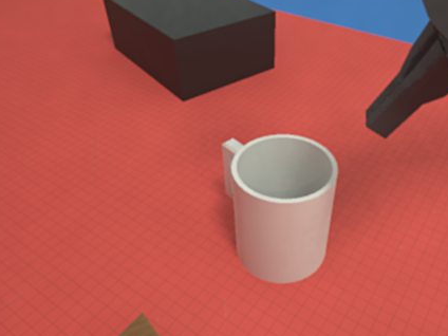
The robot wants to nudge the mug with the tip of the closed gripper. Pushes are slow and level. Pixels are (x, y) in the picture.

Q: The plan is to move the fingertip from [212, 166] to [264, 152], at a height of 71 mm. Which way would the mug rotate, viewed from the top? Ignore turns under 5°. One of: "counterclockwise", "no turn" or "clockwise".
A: clockwise
